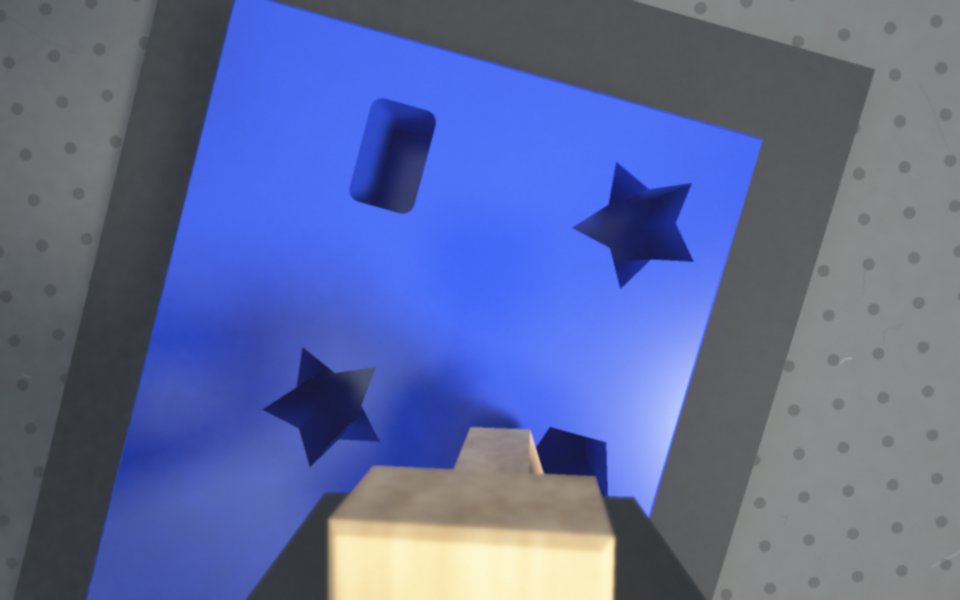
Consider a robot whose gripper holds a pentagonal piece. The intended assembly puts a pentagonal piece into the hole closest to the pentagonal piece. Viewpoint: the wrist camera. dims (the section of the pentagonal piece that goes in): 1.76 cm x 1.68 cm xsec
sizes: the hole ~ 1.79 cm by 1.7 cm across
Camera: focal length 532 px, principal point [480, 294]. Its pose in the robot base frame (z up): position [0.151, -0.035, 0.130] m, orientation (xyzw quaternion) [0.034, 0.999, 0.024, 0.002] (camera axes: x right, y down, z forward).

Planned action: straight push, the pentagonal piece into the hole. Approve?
No. Swing the pentagonal piece's back end 5 degrees right, pivoting on its tip. Roll it 15 degrees clockwise, as seen from its back end. Move the pentagonal piece 12.0 mm right and 4.7 mm to the far side. Then push it straight in.

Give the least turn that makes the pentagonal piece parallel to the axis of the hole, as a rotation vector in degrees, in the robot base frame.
[-1, -5, 0]

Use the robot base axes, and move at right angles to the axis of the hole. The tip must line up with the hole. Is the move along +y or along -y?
+y

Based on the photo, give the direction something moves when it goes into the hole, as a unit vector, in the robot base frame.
[0.00, 0.00, -1.00]

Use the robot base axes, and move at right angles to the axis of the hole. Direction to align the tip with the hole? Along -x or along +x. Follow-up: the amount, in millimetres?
-x, 12.7 mm

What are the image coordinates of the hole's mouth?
[567, 472]

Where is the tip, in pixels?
[499, 468]

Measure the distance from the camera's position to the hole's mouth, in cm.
10.7 cm

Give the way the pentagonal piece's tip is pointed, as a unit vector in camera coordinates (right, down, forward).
[0.10, -0.04, 0.99]

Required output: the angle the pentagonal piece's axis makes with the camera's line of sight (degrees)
21 degrees

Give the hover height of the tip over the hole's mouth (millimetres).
2.3 mm

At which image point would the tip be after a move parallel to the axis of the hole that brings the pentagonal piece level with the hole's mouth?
[499, 464]
